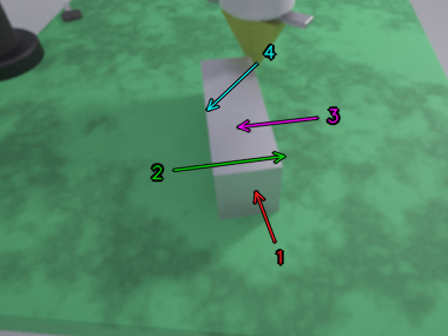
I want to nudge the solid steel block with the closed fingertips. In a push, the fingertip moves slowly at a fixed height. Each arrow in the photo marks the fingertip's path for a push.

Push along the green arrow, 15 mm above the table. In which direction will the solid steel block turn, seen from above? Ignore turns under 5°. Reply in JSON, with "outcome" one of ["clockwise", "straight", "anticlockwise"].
{"outcome": "anticlockwise"}
